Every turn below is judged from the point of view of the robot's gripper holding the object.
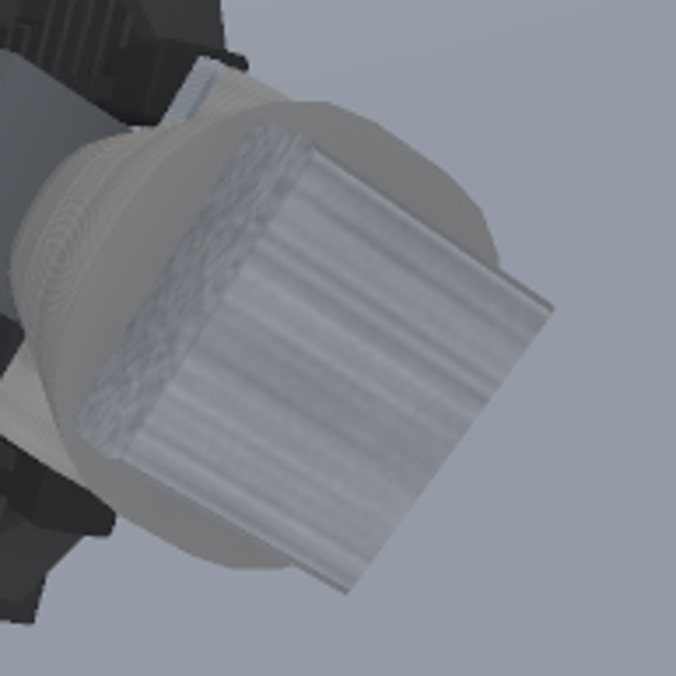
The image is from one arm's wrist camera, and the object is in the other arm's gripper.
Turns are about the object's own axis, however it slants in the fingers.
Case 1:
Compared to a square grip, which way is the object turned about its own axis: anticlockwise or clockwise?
anticlockwise
